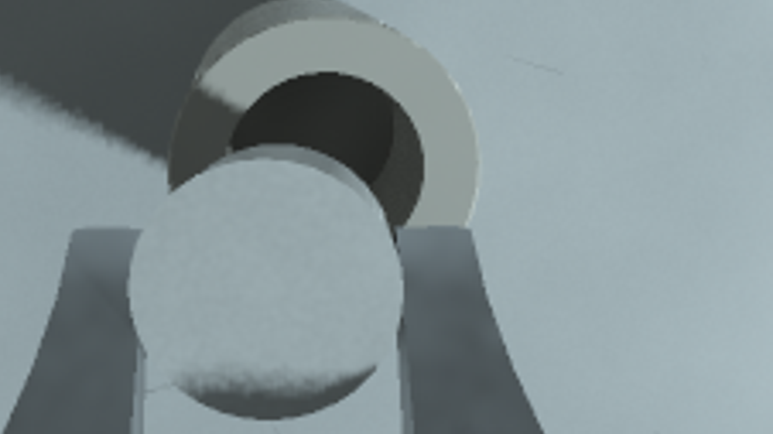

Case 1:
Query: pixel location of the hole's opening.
[325, 169]

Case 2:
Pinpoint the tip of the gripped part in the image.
[287, 225]

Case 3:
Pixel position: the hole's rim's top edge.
[325, 72]

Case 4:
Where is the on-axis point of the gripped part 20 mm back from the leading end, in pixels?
[274, 265]

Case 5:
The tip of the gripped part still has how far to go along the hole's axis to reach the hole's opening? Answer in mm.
Hard to tell from nearly end-on: probably 3 to 19 mm. A side view would help.

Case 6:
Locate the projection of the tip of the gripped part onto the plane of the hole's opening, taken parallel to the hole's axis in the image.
[286, 212]

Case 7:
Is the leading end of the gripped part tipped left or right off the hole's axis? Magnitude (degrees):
4.5° right

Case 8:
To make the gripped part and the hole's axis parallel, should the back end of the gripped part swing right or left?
right

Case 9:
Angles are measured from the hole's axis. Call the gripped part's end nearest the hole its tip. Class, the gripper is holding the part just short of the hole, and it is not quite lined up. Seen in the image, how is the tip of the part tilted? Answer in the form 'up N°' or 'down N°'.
down 1.6°

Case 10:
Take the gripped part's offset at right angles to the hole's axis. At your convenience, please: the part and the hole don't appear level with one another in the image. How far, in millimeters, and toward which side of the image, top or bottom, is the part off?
Toward the bottom, 4.4 mm

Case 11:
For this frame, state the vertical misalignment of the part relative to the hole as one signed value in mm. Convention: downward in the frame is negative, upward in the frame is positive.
-4.4 mm

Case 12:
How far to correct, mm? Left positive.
-3.9 mm

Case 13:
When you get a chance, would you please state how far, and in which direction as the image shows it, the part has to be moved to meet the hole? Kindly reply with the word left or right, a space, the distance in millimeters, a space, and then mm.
right 3.9 mm
